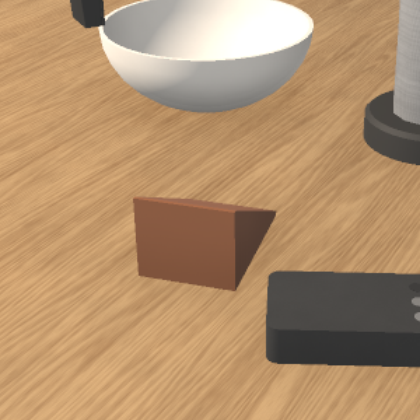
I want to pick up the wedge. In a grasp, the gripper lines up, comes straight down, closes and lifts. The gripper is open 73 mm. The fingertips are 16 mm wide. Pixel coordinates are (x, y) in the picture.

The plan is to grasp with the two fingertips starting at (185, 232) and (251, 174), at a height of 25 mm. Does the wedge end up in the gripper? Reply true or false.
false
